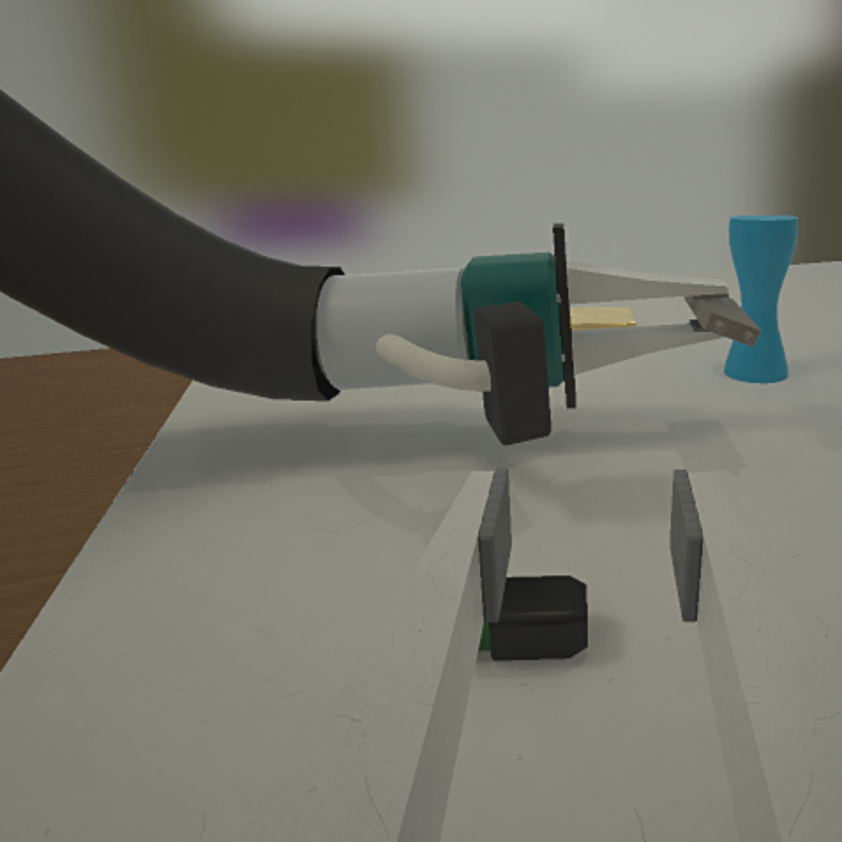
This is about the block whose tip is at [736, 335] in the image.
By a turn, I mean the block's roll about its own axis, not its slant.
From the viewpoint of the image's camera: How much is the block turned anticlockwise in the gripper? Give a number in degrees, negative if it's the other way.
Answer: -24
